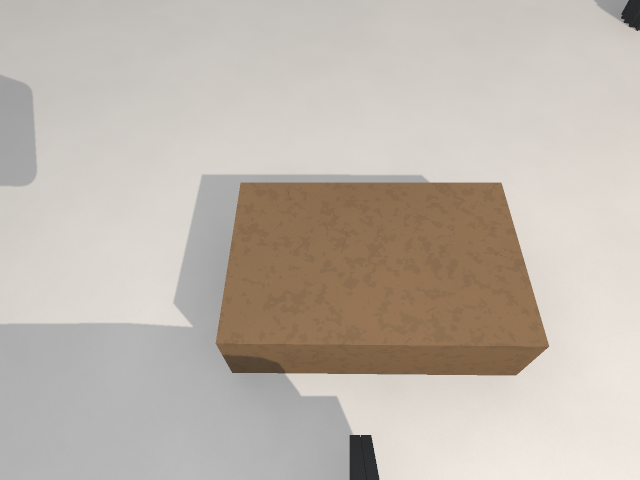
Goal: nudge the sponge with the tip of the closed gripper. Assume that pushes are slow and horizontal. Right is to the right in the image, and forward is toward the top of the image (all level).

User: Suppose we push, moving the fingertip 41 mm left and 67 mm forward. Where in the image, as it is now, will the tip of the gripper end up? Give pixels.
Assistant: [245, 272]

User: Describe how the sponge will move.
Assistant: It slides, and turns clockwise by about 35° (seen from above).
